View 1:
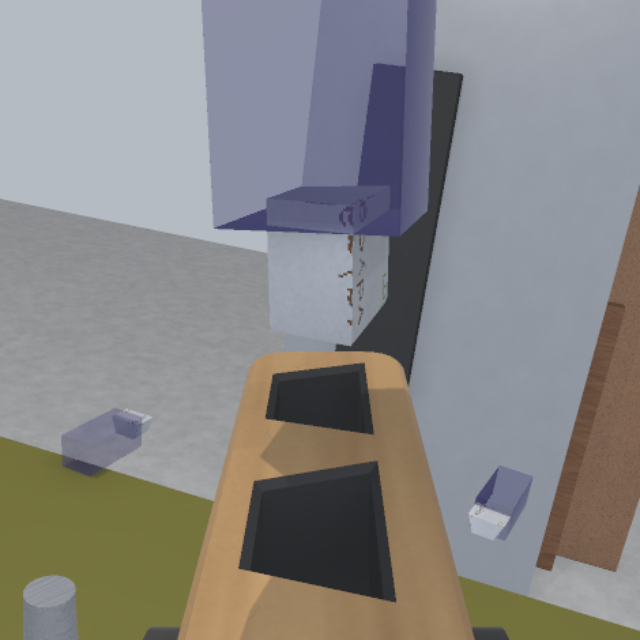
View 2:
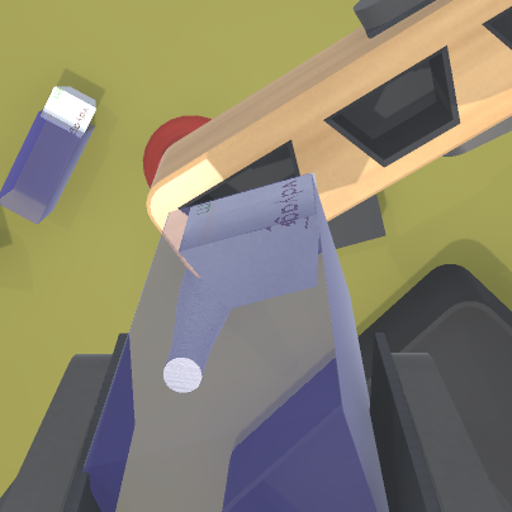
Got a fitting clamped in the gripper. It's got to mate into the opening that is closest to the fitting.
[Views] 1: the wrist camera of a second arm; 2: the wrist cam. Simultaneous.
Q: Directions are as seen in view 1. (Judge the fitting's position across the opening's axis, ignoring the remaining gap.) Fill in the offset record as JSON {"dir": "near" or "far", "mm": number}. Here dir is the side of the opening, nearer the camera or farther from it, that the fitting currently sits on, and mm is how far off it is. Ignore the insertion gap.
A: {"dir": "near", "mm": 2.5}

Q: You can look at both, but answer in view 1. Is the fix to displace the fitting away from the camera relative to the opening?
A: Yes

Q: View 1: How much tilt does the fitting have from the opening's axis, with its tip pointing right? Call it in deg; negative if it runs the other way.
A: 0

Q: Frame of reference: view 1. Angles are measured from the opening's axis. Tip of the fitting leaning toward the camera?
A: Yes

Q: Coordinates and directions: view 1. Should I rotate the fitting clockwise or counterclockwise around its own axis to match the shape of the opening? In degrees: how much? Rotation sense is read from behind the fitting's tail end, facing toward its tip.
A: 15° counterclockwise

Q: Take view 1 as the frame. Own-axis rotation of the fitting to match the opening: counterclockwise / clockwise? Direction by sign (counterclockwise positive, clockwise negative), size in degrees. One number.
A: 15

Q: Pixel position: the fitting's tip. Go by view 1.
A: [328, 320]

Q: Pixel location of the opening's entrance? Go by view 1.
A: [319, 394]

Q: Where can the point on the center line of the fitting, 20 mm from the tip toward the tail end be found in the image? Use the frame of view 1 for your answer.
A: [328, 155]

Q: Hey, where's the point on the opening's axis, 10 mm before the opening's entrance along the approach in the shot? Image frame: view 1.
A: [318, 324]

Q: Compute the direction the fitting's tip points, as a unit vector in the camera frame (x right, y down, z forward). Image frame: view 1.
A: [0.00, 0.94, 0.34]

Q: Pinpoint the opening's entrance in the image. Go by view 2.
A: [253, 203]

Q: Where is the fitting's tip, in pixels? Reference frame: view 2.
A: [262, 217]

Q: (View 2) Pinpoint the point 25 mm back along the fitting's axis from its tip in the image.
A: [258, 302]

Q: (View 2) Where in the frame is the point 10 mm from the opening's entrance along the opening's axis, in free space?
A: [253, 227]

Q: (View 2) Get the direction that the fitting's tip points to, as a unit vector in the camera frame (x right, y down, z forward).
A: [0.03, -0.33, 0.95]

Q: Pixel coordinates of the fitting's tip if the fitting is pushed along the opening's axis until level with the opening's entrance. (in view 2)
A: [261, 191]

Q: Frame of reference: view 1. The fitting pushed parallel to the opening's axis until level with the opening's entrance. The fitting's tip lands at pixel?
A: [328, 402]

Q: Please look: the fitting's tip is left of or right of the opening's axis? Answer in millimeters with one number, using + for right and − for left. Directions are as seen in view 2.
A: 1.4

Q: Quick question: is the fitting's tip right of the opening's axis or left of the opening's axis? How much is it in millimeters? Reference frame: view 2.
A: 1.4 mm right
